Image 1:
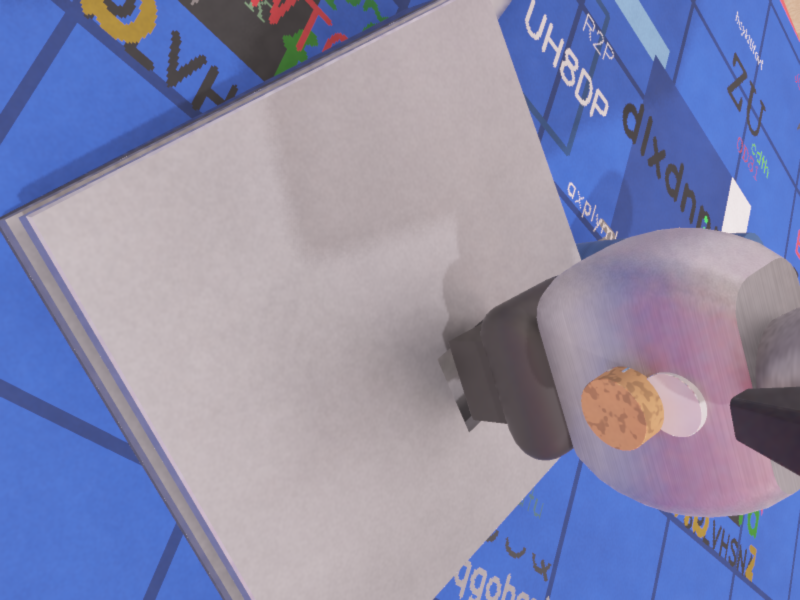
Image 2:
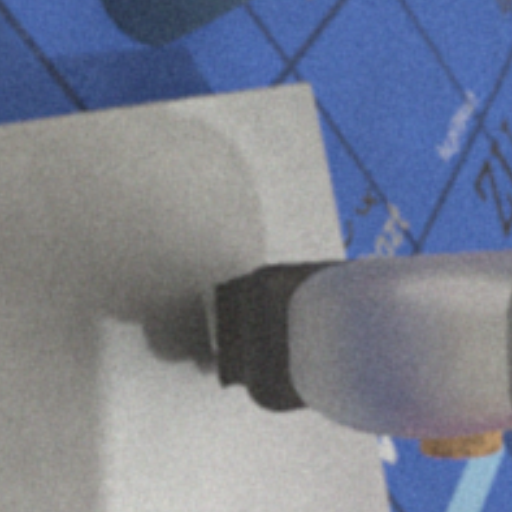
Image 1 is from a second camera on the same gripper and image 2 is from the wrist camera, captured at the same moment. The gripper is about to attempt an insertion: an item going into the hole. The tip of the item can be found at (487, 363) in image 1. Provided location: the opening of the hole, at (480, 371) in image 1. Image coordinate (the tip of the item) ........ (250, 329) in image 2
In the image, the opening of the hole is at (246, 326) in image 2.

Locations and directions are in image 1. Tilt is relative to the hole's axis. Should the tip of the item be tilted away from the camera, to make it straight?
No

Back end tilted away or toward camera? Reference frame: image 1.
toward

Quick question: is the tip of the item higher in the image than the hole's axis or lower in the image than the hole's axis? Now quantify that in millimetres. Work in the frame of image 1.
Higher, 1.6 mm

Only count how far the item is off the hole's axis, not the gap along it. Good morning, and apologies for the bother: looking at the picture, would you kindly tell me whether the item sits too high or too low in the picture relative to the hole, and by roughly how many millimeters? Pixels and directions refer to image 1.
Too high, by 1.6 mm

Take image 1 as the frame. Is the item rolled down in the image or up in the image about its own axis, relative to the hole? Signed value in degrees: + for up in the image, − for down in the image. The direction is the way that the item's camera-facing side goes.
10

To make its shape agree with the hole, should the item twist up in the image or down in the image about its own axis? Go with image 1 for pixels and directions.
Down

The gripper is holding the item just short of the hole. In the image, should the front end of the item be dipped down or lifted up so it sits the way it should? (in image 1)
up

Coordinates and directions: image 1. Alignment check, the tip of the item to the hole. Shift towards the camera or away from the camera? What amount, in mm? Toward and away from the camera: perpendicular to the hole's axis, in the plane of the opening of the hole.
Away, 1.3 mm

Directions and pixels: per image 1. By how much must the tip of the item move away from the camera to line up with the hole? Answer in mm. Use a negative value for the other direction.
1.3

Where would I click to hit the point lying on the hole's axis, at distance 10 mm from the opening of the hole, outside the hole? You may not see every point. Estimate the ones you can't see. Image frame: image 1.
(520, 375)

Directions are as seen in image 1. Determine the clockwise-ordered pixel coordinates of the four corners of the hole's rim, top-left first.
(437, 359), (491, 312), (519, 383), (469, 432)

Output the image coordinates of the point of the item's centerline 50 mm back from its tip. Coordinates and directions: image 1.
(728, 373)

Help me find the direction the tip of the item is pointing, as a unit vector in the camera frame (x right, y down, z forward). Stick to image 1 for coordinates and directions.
[-0.60, 0.03, 0.80]

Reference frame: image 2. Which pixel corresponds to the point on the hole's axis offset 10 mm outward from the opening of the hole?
(291, 324)

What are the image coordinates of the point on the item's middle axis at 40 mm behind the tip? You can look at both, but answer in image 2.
(453, 336)

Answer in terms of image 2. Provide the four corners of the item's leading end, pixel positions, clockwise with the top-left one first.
(213, 285), (281, 280), (285, 370), (217, 380)

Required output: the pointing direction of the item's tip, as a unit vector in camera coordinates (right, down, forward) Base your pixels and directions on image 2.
[-0.60, 0.03, 0.80]

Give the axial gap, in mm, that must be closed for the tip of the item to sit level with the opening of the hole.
2.9 mm

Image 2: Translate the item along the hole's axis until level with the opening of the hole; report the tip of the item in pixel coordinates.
(237, 329)

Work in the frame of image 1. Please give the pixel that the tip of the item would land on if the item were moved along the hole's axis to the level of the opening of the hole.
(476, 362)

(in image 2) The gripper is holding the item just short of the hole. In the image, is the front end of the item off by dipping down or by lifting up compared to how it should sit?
up

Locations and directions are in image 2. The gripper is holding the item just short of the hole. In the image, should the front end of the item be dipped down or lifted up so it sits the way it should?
down

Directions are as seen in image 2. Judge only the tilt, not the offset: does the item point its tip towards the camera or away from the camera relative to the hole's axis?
Away

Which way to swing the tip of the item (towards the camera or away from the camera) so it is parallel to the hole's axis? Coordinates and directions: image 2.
Towards
